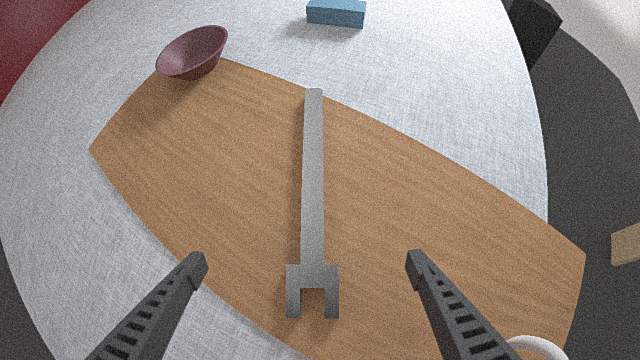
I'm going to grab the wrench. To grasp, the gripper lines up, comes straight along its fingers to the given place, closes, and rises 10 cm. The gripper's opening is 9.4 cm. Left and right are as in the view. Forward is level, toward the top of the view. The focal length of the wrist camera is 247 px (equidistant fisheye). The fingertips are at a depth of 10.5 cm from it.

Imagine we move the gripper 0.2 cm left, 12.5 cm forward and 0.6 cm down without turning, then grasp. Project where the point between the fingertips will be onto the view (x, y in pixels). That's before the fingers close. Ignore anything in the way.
[306, 72]

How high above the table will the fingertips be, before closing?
7.5 cm

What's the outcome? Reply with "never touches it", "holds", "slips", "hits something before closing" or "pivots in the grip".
never touches it
